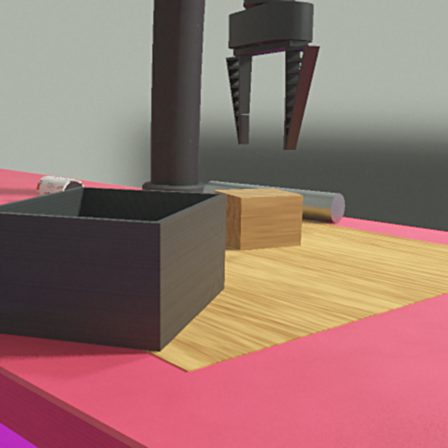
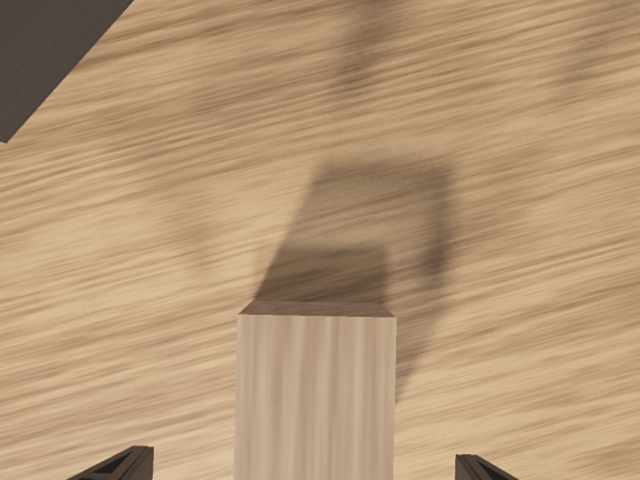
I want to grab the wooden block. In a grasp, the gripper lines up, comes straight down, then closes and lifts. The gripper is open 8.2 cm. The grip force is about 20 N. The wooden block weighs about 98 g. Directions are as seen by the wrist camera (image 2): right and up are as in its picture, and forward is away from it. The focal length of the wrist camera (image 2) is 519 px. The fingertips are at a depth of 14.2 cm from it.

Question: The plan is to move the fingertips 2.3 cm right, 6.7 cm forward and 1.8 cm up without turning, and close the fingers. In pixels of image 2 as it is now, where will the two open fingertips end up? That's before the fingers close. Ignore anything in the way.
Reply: [263, 346] and [467, 352]

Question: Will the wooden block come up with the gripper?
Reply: No

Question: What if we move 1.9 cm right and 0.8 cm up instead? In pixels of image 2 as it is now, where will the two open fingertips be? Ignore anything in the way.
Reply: [224, 431] and [524, 439]

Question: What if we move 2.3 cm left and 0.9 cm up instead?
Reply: [68, 427] and [370, 435]
